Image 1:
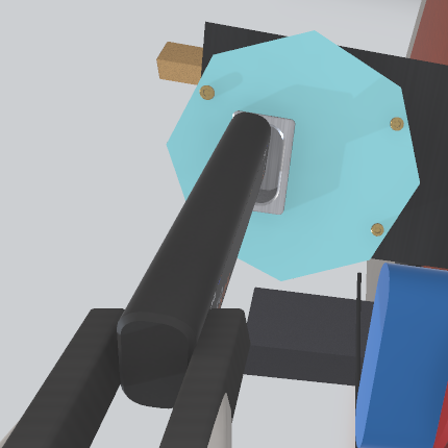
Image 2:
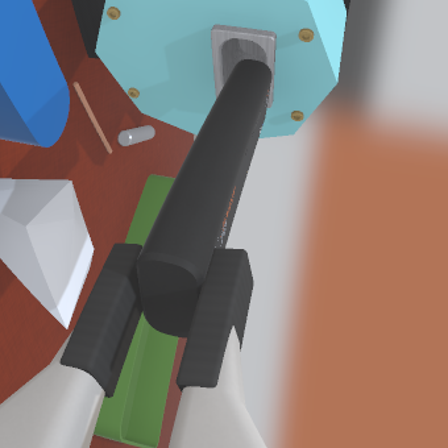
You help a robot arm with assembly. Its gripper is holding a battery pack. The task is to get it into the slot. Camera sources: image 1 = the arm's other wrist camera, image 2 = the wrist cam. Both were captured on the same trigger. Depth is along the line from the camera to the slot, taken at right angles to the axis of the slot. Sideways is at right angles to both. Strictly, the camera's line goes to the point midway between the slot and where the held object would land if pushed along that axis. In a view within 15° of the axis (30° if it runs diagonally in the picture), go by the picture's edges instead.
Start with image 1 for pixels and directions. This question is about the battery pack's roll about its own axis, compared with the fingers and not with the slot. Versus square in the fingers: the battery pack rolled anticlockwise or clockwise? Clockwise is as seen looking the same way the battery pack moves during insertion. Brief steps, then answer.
Across its leading end, its midline runs from (231, 144) to (265, 151)
Square in the fingers, that would run from (232, 148) to (265, 148)
So it's rolled about 14° clockwise
=> Clockwise
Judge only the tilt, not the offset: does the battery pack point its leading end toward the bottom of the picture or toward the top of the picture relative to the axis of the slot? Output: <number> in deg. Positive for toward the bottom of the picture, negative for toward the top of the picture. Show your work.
Leading end at (248, 148)
50 mm back along its center line: (213, 230)
If it were straight, that would be at (217, 171)
The difference has a component of 61.8 px toward the bottom of the picture
At about 3.72 px/mm, that's 61.8 / 3.72 = 16.6 mm
Its rear end leans asin(16.6 / 50) = 19° that way, so its leading end points toward the top of the picture
=> -19
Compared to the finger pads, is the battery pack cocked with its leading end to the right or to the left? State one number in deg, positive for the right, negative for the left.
0
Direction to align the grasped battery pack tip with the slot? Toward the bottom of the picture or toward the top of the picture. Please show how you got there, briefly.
Leading end at (248, 148), slot at (258, 164)
Gap along the axis ≈ 4.5 mm
Pushed straight in, it lands at (250, 146)
Its miss has a component of 17.9 px toward the top of the picture
Scale that way ≈ 2.7 px/mm
Offset = 17.9 / 2.7 = 6.6 mm
=> Down
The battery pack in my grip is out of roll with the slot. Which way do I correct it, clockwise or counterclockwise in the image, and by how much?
Counterclockwise, by 4°.
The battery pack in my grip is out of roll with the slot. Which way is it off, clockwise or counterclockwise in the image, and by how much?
Clockwise, by 4°.
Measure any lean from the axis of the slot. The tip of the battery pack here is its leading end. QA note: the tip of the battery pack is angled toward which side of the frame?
Right
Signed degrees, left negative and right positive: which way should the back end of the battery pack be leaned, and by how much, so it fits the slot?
+3°
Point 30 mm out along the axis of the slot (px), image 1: (245, 179)
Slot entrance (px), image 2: (242, 72)
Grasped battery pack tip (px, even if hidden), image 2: (250, 93)
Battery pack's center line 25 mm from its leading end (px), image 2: (235, 129)
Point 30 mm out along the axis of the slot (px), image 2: (222, 136)
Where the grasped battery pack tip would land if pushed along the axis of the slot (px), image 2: (252, 85)
